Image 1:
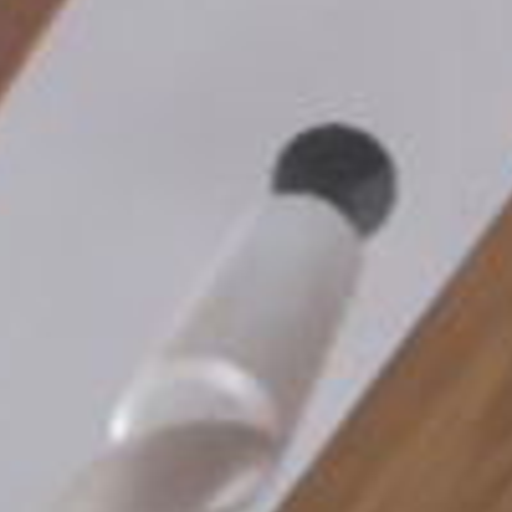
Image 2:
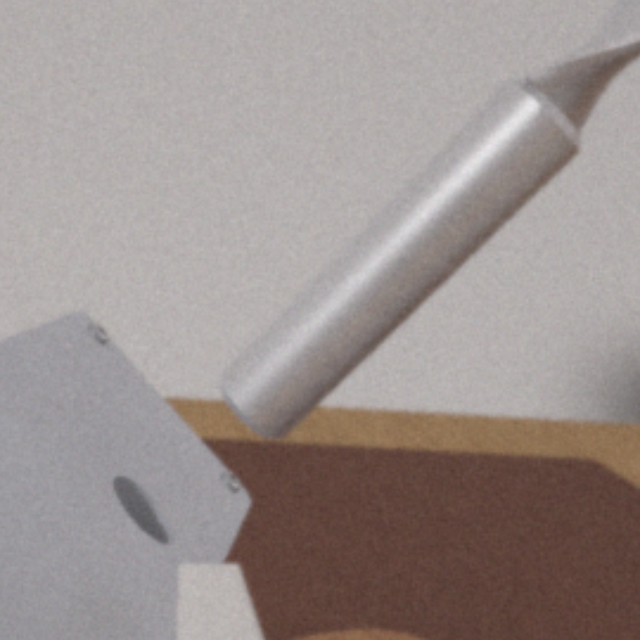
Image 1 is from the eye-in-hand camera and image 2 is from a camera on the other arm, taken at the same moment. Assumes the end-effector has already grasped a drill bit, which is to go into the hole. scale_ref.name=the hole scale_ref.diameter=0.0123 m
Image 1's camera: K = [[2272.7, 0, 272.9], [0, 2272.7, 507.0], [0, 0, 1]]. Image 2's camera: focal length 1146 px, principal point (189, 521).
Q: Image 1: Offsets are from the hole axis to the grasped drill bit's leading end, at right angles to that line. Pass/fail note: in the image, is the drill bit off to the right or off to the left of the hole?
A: Off to the left
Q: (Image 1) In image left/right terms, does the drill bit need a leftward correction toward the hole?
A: No
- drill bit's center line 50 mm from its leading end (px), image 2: (543, 116)
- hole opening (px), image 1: (334, 186)
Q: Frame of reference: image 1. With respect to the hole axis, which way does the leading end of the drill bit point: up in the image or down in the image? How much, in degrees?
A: 0 deg
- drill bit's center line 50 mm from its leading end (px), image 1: (197, 440)
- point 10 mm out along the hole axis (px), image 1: (330, 211)
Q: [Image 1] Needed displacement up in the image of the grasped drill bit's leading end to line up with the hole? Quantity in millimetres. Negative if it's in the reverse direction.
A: 2
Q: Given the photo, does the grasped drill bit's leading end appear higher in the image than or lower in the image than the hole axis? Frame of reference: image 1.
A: lower
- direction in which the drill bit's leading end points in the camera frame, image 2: [-0.67, 0.65, 0.36]
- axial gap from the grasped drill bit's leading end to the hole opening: 21 mm
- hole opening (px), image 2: (144, 510)
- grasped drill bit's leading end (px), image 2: (246, 411)
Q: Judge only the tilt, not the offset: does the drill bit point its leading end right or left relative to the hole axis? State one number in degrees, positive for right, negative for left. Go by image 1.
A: 5
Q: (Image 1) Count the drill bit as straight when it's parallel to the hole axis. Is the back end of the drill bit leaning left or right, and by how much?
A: Left, 5°
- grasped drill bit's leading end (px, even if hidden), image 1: (297, 256)
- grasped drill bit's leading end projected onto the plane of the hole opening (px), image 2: (134, 509)
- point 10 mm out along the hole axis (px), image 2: (196, 465)
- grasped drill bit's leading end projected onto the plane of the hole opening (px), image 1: (308, 202)
